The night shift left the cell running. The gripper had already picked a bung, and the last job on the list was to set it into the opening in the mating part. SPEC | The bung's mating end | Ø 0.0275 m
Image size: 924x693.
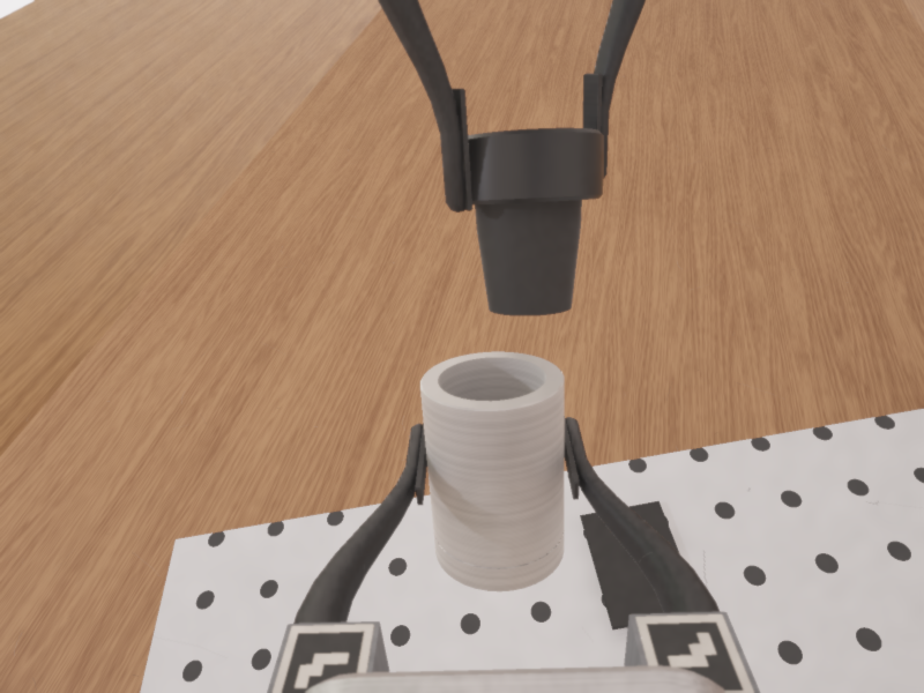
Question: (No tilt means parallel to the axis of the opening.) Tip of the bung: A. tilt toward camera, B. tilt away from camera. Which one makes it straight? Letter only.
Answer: B
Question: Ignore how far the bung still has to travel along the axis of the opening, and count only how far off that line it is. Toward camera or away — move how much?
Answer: 17.2 mm toward the camera.
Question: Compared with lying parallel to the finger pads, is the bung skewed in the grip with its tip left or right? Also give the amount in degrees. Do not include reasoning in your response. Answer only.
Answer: left, 7°
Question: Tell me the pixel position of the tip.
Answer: [529, 308]
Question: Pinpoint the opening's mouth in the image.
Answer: [491, 377]
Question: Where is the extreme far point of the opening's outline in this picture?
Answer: [492, 357]
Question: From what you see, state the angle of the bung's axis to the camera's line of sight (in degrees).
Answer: 79°
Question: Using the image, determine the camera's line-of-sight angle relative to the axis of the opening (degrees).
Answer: 66°
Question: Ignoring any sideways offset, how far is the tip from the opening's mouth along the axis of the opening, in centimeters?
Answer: 1.28 cm
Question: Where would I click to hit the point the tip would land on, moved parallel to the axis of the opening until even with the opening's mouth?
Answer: [530, 351]
